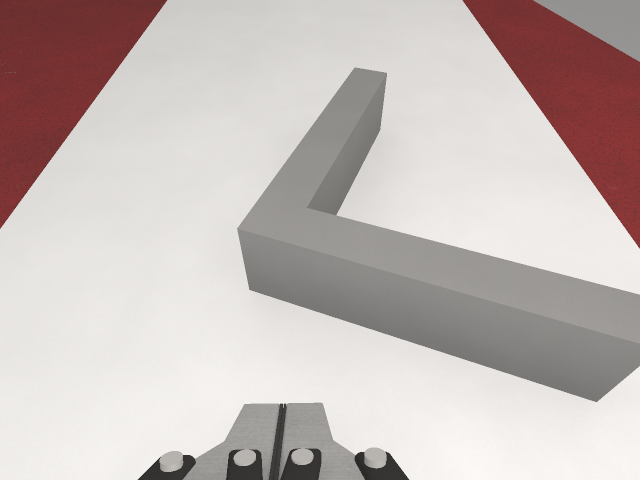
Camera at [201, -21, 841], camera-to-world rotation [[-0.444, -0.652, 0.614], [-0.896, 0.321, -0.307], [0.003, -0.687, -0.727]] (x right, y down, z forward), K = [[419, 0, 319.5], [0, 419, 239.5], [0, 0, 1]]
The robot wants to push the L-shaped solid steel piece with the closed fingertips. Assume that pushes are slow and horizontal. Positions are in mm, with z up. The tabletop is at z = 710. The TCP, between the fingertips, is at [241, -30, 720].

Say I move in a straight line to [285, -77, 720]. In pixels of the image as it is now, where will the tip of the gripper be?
[352, 269]

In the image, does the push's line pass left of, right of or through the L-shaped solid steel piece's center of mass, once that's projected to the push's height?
Through it

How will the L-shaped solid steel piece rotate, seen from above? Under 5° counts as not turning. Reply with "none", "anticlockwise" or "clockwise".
none
